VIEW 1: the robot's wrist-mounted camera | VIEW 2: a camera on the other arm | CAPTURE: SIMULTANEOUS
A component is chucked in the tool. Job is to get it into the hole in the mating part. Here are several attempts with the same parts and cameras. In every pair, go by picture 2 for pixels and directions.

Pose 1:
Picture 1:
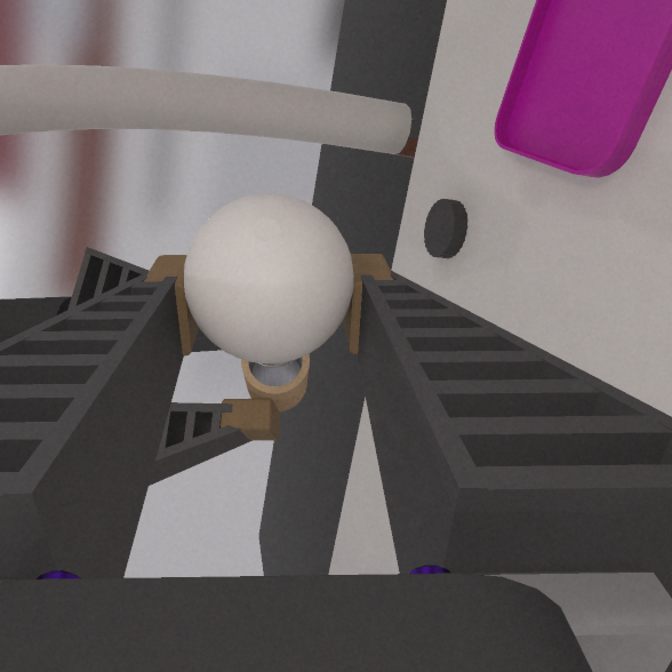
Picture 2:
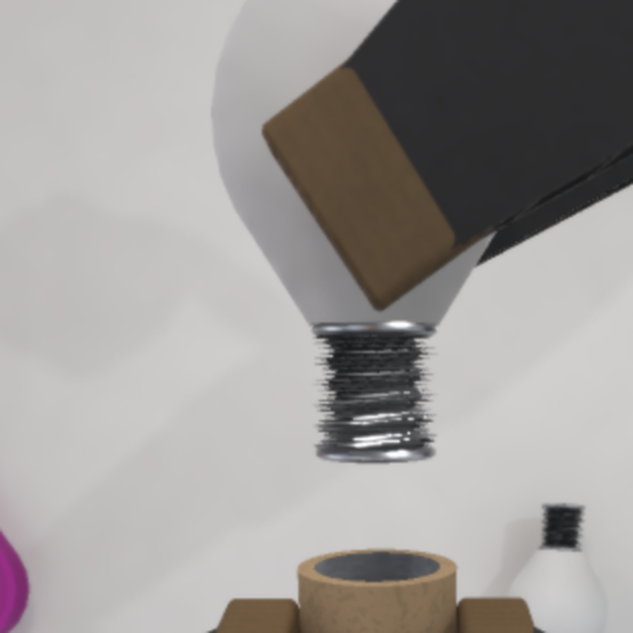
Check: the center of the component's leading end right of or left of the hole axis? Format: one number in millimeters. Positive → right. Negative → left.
0.0

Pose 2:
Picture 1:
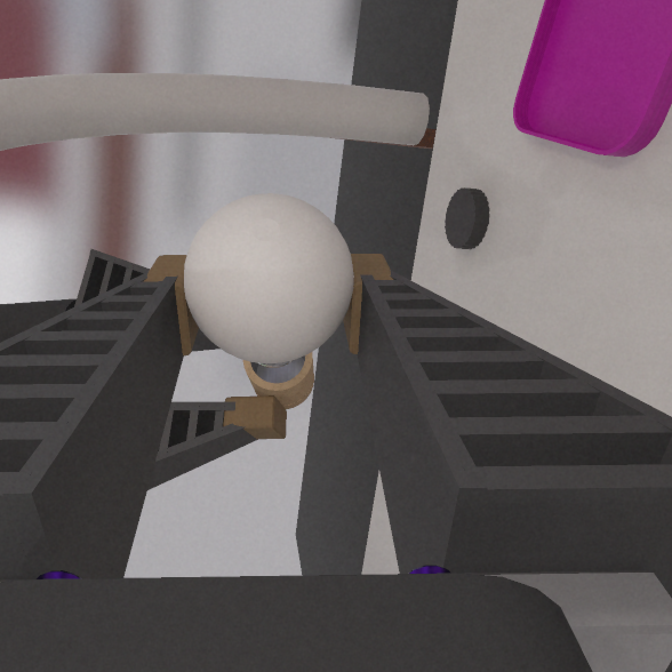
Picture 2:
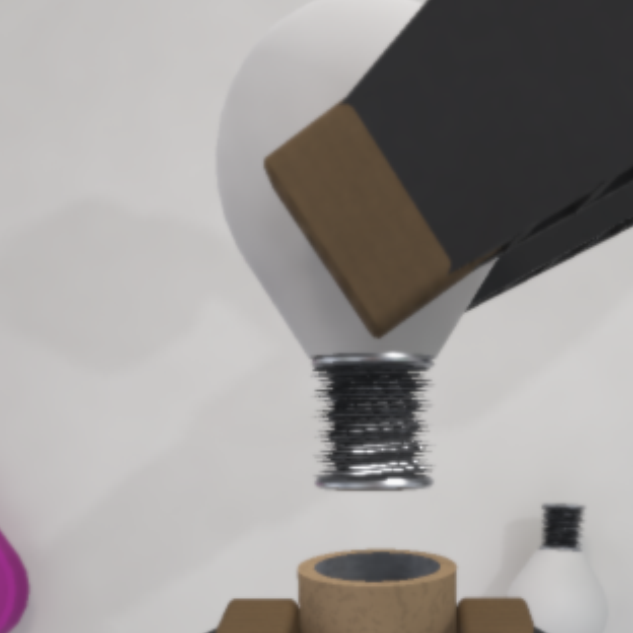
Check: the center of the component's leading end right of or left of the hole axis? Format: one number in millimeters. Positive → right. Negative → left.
-0.2

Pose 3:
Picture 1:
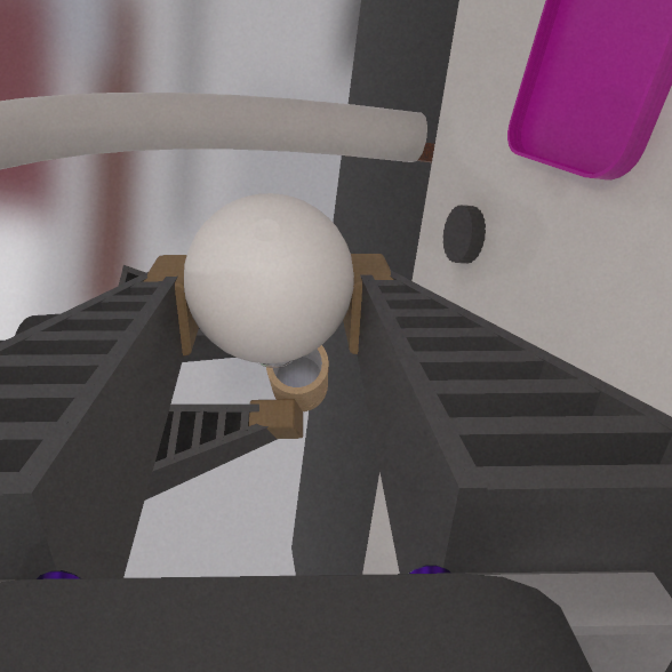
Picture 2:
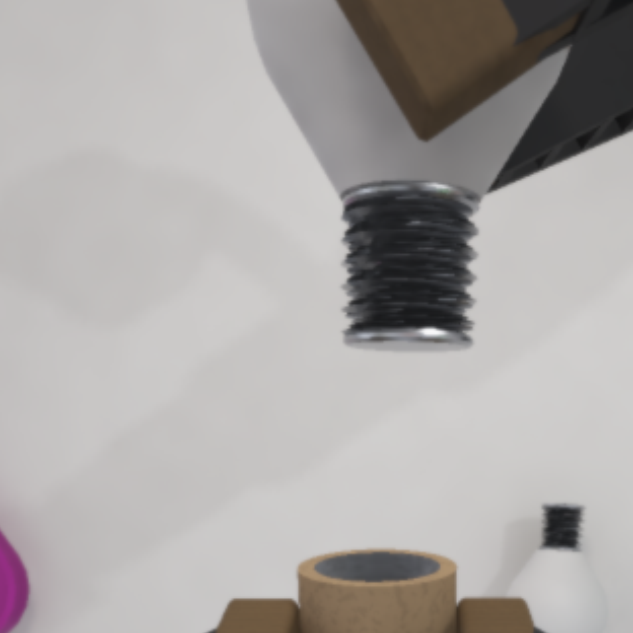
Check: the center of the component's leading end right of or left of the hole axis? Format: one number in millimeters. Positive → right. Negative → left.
+4.3

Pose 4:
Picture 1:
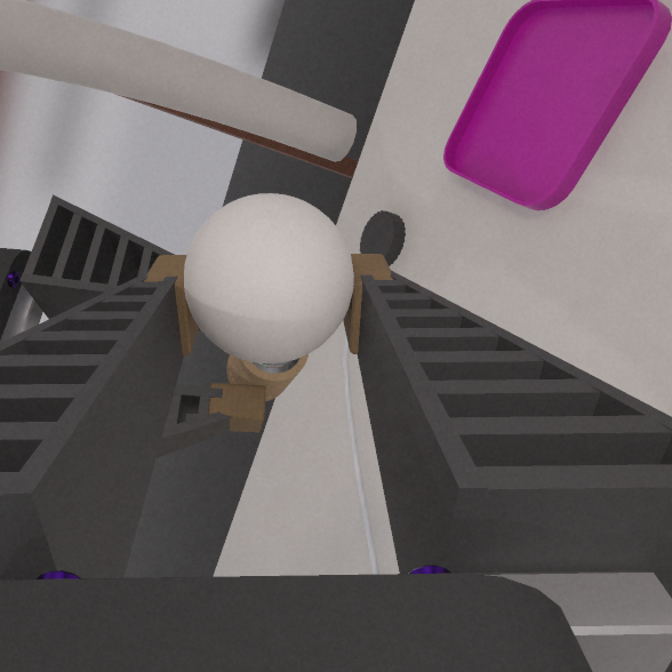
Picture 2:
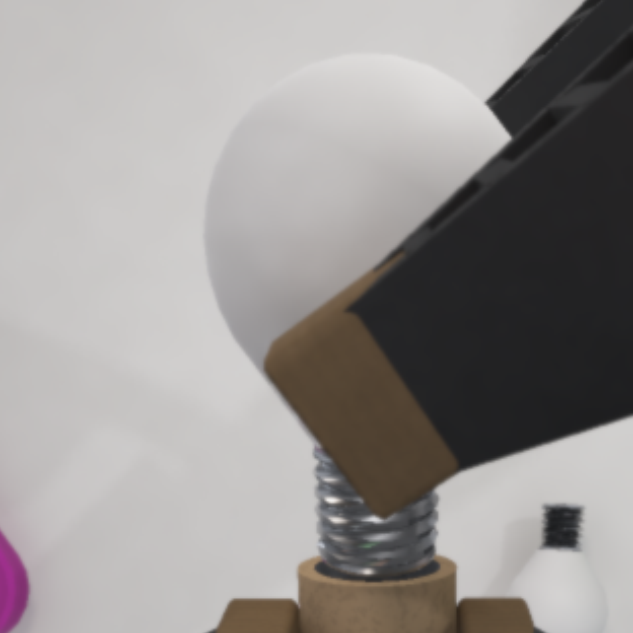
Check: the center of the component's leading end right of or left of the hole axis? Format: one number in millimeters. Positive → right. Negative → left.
+0.1

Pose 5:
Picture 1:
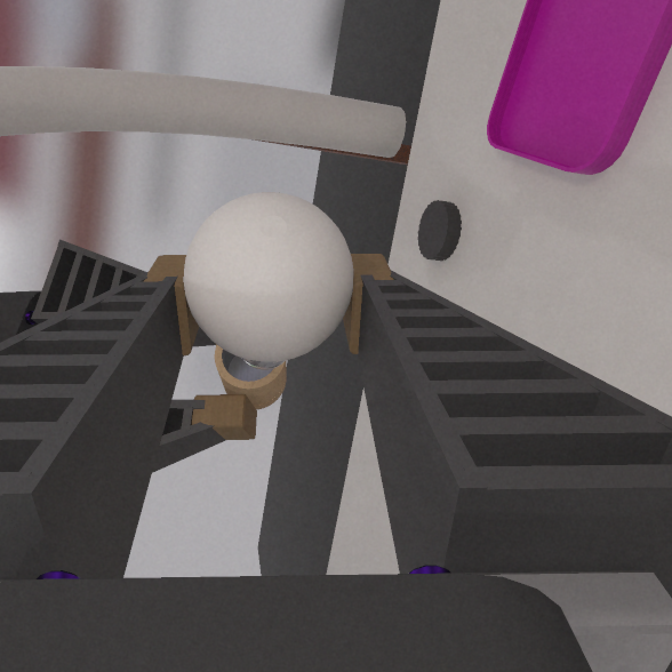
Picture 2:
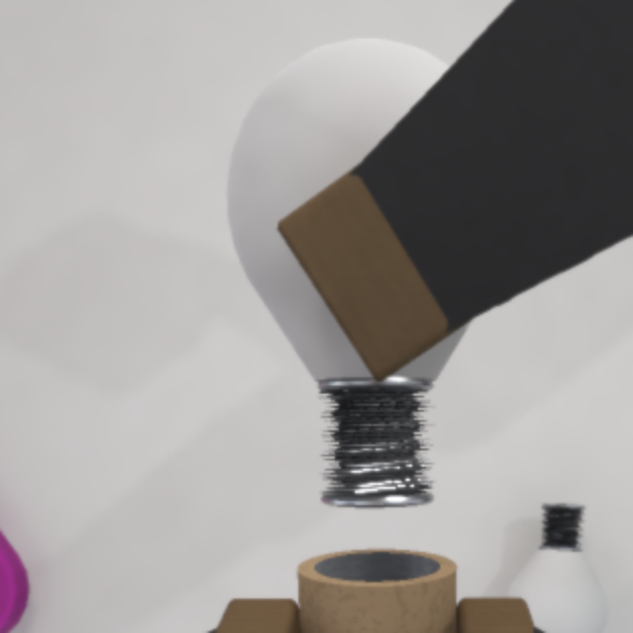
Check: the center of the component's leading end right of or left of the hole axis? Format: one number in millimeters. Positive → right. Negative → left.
+0.2
